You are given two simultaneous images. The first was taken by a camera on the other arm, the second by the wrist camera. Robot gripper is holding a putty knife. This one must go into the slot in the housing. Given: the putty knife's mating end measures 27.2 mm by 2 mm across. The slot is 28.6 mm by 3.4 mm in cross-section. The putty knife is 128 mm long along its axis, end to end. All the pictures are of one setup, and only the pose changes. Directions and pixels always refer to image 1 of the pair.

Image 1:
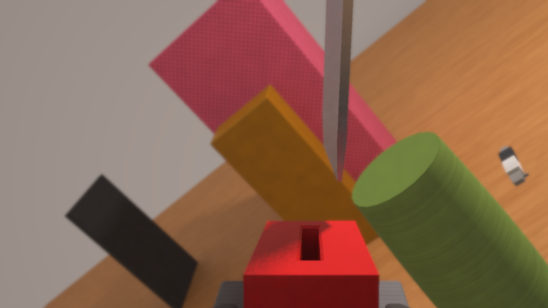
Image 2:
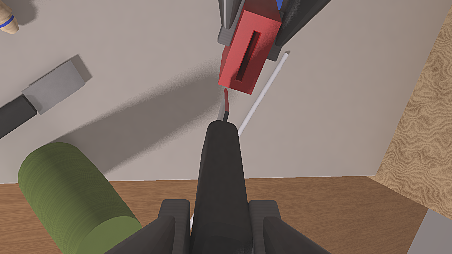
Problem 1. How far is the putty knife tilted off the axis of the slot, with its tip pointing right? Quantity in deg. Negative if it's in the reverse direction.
-2
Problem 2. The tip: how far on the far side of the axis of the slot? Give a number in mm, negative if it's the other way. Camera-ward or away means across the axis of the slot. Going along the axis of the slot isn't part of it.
29.0
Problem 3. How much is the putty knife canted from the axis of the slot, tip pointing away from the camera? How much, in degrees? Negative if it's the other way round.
15
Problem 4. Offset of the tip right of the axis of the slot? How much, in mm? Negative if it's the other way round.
4.4
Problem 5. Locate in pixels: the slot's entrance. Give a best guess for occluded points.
(310, 240)
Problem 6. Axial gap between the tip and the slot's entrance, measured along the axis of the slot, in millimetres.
12.8 mm

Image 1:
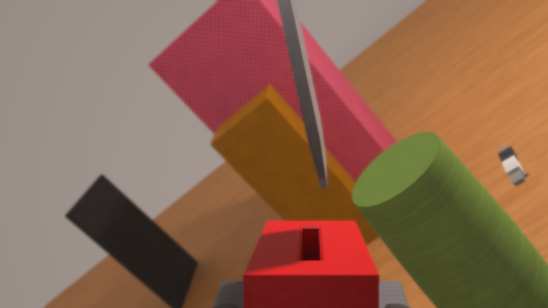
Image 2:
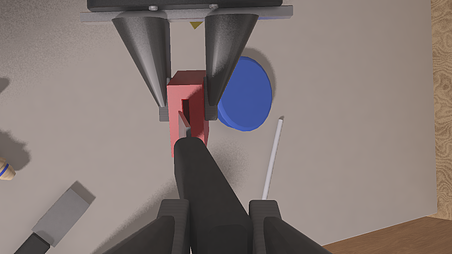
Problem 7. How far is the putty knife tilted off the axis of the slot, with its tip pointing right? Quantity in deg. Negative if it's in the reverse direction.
12
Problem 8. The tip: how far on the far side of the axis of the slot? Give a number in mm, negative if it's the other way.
1.8
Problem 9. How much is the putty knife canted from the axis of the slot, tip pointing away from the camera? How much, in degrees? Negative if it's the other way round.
7
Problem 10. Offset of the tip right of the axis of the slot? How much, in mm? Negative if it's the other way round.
2.5
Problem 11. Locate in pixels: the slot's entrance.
(310, 240)
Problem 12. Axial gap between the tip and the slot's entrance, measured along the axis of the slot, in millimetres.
12.9 mm

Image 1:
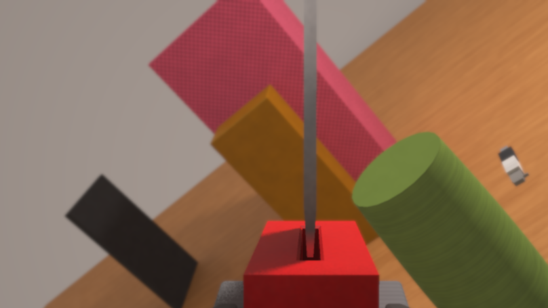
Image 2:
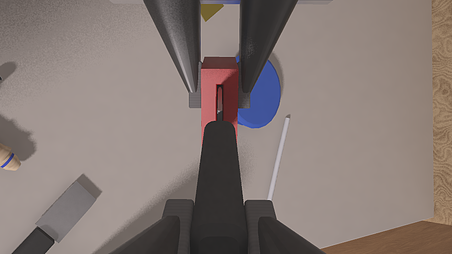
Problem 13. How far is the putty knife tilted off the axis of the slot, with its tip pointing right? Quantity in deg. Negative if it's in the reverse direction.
0
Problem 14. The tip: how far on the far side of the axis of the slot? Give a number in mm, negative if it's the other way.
0.0
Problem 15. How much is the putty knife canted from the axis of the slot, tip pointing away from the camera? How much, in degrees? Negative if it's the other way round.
0
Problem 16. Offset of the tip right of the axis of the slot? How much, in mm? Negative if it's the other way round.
0.0
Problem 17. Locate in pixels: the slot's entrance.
(310, 240)
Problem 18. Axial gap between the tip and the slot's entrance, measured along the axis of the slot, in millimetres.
0.2 mm

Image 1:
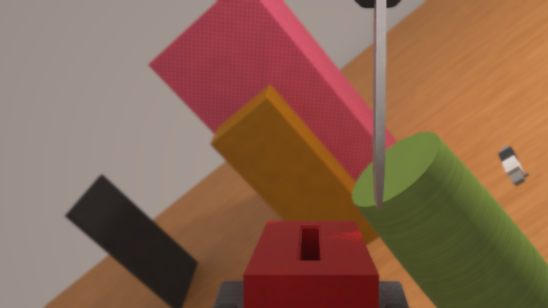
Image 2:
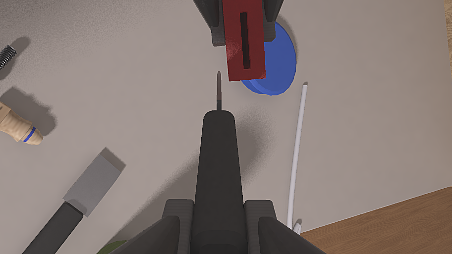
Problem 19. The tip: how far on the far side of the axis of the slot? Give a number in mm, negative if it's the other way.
27.7
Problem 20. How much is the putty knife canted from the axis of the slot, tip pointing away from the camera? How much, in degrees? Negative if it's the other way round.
-4
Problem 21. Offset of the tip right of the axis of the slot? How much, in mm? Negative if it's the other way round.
13.9
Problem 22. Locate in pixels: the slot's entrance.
(310, 240)
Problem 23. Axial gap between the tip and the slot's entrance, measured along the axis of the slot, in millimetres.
2.8 mm
